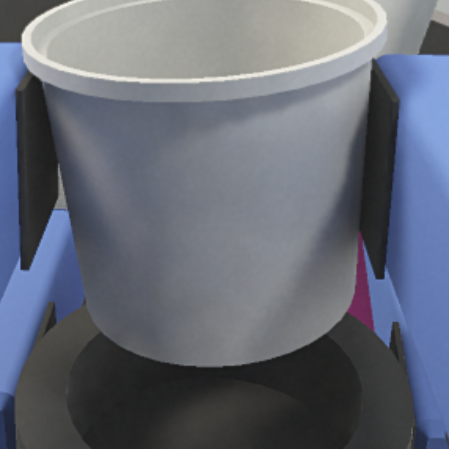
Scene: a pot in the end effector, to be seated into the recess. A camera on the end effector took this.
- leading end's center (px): (220, 280)
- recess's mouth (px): (215, 381)
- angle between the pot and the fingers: 87.0 degrees
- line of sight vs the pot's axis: 57.6 degrees
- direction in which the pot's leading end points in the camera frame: [0.05, 0.95, 0.32]
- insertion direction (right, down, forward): [-0.03, 0.95, 0.31]
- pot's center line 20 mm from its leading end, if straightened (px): (225, 137)
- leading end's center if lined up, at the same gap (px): (218, 300)
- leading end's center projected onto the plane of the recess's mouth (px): (217, 359)
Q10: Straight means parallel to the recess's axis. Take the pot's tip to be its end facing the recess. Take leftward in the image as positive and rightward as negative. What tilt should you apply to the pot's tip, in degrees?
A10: 4.9°
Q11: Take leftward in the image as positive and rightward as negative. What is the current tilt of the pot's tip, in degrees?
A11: -4.9°
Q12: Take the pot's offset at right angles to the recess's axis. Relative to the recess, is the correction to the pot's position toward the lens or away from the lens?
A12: Toward the lens
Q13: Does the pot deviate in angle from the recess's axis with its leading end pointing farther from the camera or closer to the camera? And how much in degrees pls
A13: 0.2 degrees farther
